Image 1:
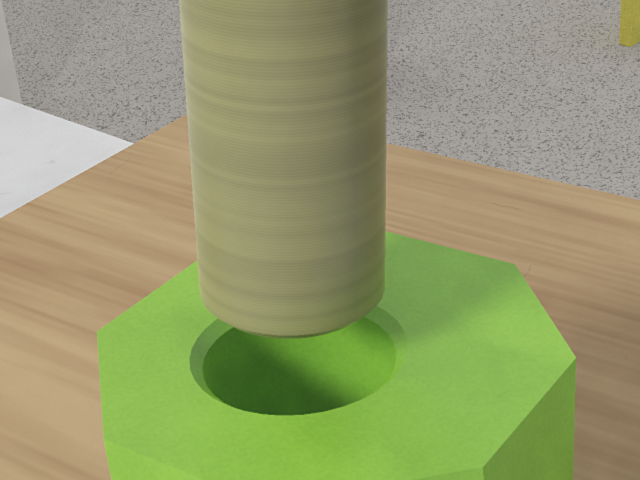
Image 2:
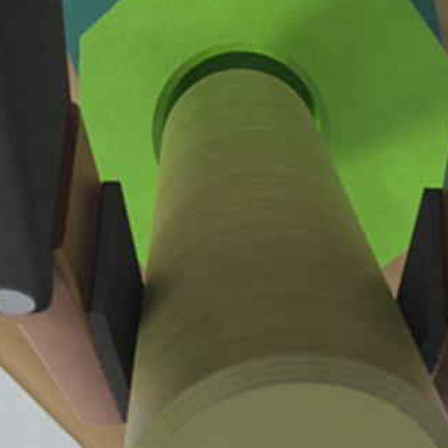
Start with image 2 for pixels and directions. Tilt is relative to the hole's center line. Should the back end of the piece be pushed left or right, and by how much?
Left, 3°

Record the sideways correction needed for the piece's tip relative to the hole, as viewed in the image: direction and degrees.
Right, 3°

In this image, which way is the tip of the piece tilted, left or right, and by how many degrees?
Left, 3 degrees
